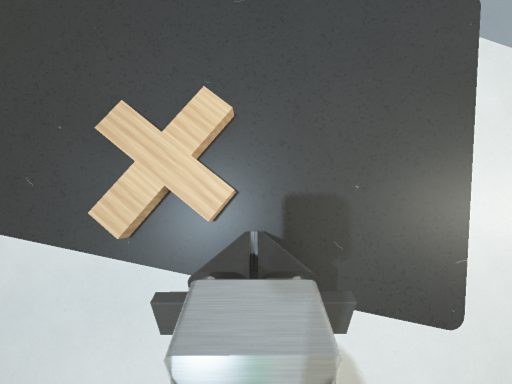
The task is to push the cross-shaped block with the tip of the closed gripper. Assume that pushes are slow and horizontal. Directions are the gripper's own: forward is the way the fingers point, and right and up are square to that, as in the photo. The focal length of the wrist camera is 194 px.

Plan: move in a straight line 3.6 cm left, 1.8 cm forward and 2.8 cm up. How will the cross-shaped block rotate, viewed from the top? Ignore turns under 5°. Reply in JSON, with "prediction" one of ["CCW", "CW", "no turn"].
{"prediction": "no turn"}
